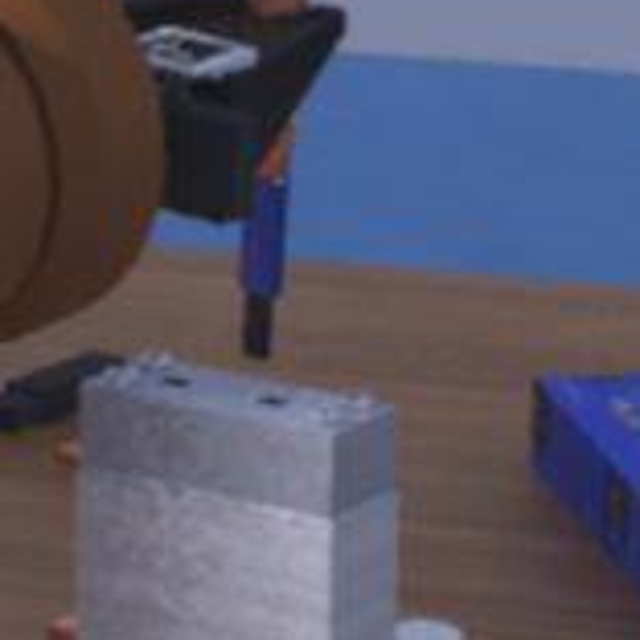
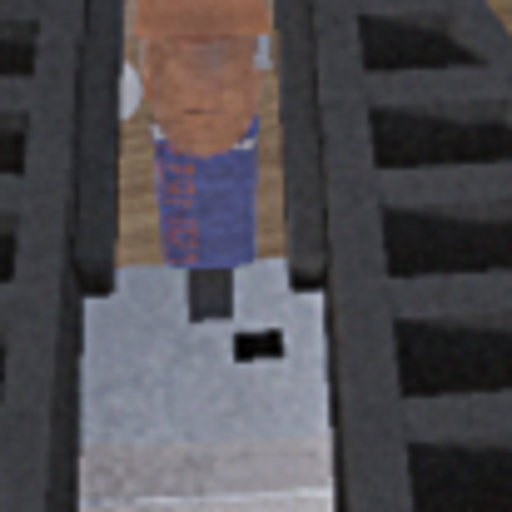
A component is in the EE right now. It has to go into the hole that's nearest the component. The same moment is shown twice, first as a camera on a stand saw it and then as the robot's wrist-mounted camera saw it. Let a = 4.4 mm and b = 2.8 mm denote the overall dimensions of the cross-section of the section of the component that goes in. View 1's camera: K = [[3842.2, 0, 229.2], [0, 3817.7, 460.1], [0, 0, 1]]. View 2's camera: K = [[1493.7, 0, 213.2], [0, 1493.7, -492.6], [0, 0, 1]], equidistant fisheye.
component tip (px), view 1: [255, 356]
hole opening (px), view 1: [272, 401]
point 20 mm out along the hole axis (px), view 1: [273, 293]
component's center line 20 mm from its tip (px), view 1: [262, 251]
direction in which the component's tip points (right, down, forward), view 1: [-0.06, 0.92, 0.39]
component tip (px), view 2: [210, 310]
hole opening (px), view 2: [258, 345]
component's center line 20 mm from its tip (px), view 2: [207, 214]
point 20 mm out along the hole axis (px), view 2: [241, 251]
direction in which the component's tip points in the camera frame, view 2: [0.01, 0.83, 0.55]
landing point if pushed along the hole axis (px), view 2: [218, 343]
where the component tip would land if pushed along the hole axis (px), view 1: [255, 397]

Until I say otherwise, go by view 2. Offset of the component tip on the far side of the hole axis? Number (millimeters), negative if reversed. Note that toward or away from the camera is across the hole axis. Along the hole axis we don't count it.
1.1

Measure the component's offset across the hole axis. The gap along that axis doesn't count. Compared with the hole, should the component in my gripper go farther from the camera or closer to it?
It should go closer to the camera.

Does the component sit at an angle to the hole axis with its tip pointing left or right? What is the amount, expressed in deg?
5° left

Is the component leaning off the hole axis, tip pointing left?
yes

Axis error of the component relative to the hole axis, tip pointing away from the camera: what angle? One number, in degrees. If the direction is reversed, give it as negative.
3

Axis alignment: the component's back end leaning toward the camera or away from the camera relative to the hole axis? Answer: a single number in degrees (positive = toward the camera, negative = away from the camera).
3

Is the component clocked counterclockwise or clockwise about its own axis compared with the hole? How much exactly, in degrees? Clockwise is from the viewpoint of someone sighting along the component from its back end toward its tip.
Unclear from this view: probably between 10° clockwise and 22° counterclockwise. A closer look or another angle would help.

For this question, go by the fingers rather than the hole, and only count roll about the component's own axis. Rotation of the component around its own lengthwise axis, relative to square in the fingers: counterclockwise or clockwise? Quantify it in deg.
Can't tell exactly from this view: probably between 5° clockwise and 27° counterclockwise. A closer look or another angle would help.
